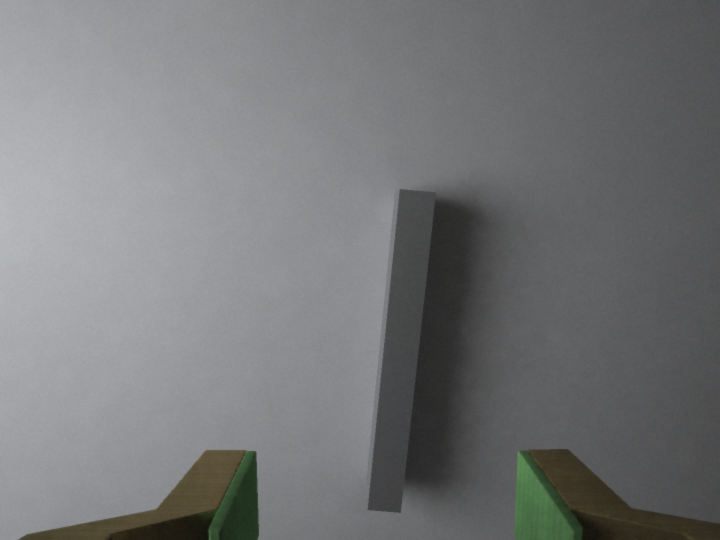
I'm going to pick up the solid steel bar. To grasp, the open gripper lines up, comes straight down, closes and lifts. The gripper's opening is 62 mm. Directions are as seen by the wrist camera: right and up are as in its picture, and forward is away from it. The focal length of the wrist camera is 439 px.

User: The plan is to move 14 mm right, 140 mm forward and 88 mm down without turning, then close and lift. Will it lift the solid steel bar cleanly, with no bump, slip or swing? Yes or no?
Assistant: No

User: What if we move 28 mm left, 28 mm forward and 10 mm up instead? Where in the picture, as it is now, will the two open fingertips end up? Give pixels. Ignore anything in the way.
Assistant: [187, 413] and [391, 412]
